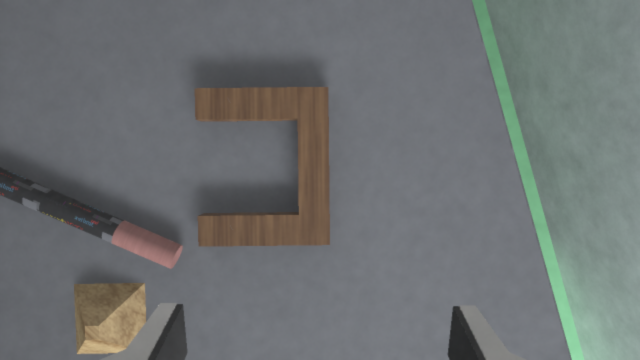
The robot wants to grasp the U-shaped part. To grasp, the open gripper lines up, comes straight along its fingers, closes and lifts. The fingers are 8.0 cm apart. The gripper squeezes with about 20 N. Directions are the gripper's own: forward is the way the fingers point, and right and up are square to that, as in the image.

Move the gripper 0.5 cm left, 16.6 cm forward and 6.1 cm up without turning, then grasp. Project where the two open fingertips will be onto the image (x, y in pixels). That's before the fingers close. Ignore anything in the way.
(246, 74) and (378, 75)

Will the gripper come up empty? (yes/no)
yes

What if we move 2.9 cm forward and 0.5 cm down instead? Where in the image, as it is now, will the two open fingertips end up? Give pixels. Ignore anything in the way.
(208, 290) and (427, 292)

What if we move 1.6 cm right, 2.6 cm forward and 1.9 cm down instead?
(252, 330) and (470, 332)

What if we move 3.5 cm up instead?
(175, 220) and (461, 223)

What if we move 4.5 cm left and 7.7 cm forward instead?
(134, 225) and (307, 226)

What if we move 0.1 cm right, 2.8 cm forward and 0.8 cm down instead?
(211, 300) and (430, 302)

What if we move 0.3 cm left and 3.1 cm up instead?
(167, 235) and (450, 238)
